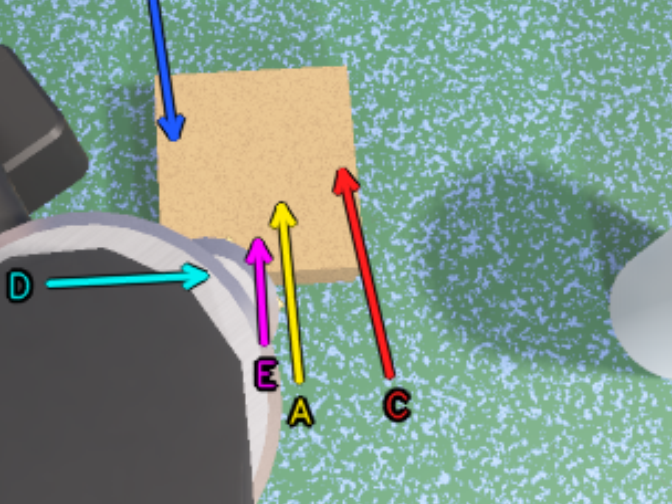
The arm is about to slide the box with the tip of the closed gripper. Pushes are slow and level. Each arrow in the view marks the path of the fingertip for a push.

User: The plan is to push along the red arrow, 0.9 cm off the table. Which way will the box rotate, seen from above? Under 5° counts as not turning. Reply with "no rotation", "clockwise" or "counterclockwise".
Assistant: counterclockwise
